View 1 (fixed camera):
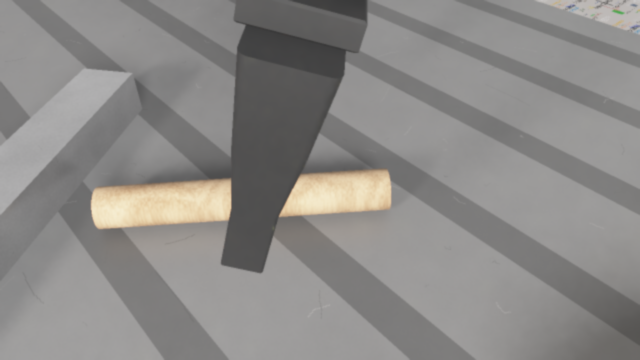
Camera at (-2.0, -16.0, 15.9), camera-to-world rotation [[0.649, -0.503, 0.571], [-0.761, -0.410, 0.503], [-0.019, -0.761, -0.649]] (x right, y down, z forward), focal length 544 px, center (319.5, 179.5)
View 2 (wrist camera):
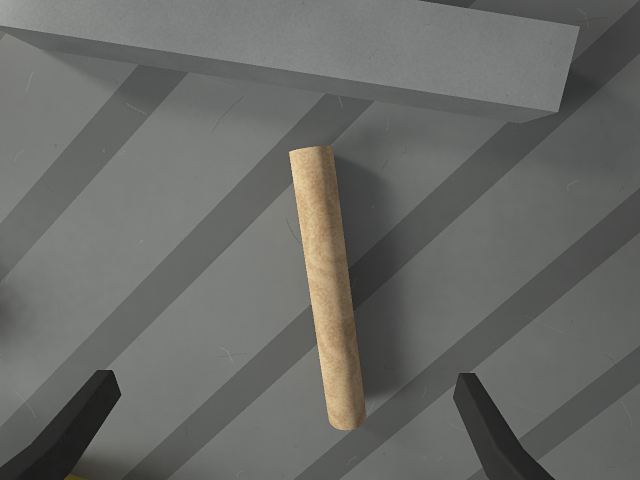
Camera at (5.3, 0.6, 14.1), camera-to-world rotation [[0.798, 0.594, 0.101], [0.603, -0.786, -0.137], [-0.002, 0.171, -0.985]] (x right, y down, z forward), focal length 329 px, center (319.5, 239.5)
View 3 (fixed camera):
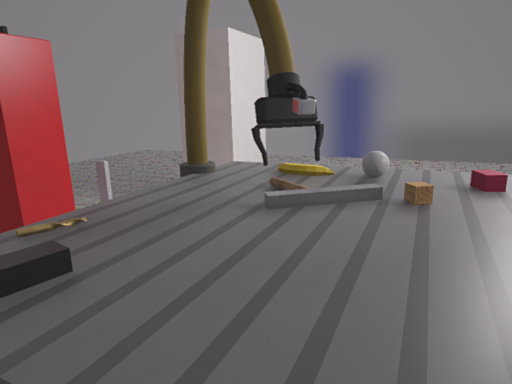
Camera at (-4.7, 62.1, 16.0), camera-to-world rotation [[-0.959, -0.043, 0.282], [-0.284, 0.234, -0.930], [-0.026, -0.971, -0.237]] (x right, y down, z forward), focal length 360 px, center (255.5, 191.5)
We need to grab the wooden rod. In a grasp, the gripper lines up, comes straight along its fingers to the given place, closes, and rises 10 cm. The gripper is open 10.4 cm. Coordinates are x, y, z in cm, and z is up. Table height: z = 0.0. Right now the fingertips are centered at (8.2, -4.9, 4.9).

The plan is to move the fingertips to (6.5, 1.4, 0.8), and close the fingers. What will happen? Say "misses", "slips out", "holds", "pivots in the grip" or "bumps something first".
holds

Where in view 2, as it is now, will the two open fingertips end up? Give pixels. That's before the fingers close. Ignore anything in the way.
(225, 185) and (485, 187)

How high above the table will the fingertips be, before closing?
0.8 cm

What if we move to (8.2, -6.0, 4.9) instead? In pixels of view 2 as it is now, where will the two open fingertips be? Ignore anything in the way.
(98, 410) and (431, 413)

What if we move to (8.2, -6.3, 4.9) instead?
(95, 414) and (425, 417)

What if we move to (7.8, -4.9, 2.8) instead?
(145, 343) and (425, 345)

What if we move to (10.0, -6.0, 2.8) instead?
(178, 397) and (450, 399)

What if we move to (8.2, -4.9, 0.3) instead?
(180, 321) and (413, 323)

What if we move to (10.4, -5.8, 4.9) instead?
(163, 443) and (490, 446)
